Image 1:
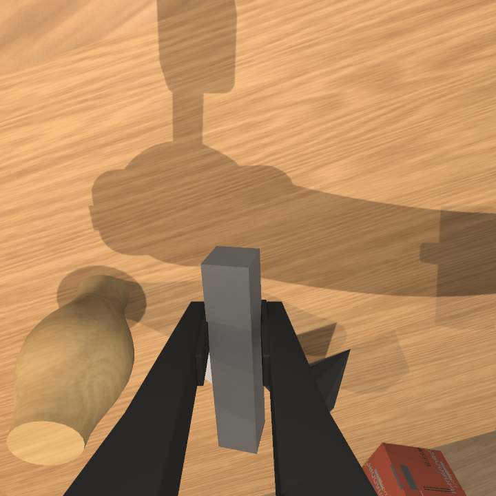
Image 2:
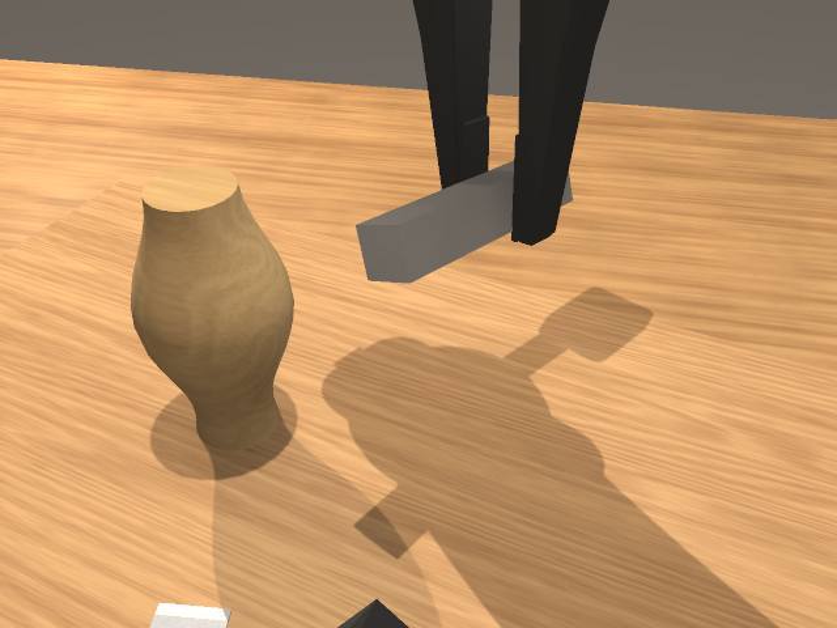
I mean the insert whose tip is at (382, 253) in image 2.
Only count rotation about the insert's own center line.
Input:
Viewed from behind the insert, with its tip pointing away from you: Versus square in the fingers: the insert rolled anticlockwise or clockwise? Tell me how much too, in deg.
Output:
Clockwise, 14°
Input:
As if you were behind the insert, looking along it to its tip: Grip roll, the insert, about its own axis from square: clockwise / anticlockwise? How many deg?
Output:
Clockwise, 14°
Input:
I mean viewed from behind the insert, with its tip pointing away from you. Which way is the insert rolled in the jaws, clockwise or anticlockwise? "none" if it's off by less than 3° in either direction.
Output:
Clockwise
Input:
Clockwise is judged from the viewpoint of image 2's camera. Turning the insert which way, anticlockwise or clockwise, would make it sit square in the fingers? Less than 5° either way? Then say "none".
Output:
Clockwise
